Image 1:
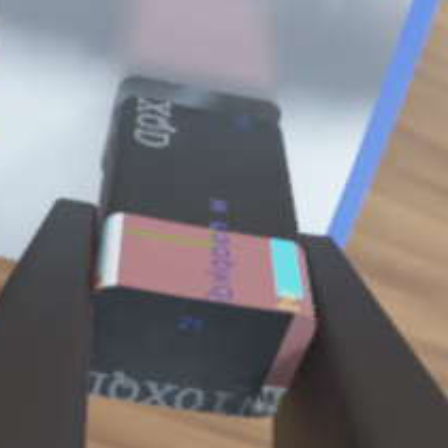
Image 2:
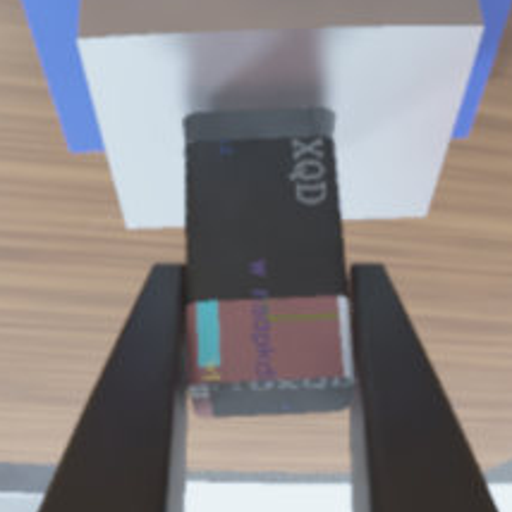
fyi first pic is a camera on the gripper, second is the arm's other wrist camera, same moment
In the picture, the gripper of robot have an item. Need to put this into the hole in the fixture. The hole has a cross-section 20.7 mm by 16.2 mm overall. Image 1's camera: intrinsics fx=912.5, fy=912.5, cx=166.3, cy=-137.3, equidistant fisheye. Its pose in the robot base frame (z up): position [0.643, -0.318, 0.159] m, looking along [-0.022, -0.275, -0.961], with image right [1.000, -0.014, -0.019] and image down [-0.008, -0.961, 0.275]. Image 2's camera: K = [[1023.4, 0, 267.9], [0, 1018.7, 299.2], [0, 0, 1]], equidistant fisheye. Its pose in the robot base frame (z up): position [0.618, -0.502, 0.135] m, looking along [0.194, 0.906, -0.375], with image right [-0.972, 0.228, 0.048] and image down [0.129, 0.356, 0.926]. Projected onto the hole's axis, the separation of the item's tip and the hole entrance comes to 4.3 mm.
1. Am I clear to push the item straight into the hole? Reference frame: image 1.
Yes. It's lined up and straight, so push it straight in.

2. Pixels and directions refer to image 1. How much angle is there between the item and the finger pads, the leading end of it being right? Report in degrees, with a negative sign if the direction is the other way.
3
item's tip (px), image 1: x=190, y=161
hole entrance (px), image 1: x=189, y=142
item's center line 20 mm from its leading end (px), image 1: x=190, y=268
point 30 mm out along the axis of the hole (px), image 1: x=190, y=305
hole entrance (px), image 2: x=259, y=140
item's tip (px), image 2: x=259, y=167
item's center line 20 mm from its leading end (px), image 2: x=266, y=302
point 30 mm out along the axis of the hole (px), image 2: x=269, y=343
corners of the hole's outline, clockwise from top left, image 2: x=180, y=112, x=337, y=106, x=330, y=166, x=188, y=172
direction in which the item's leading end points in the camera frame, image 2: [-0.05, -0.93, 0.37]
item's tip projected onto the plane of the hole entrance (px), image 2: x=258, y=140
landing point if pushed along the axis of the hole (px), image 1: x=190, y=142
